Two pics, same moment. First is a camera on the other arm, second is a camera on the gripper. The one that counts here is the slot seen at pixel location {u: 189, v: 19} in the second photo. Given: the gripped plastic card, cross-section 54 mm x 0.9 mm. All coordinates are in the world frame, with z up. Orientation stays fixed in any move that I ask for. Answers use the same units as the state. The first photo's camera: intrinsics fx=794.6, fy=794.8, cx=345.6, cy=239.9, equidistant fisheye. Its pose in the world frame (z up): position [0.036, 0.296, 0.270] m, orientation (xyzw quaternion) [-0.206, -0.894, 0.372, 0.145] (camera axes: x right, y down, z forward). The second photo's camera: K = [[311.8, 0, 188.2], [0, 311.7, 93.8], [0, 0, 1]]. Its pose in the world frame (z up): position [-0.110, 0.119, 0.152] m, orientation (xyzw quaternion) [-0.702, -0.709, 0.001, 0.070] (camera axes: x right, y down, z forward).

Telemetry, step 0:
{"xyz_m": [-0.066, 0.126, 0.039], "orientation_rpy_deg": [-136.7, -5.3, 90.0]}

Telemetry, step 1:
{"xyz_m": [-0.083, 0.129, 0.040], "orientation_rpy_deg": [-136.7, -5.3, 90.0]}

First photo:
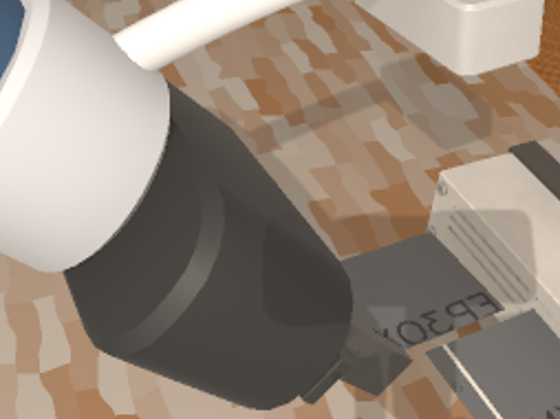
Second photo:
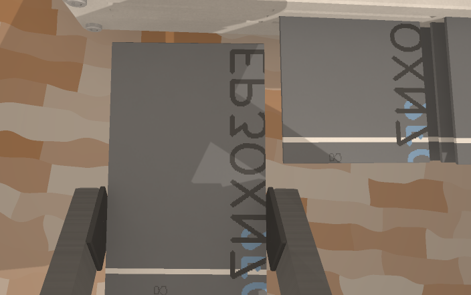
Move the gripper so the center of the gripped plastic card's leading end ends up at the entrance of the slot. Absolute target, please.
[-0.093, 0.130, 0.037]
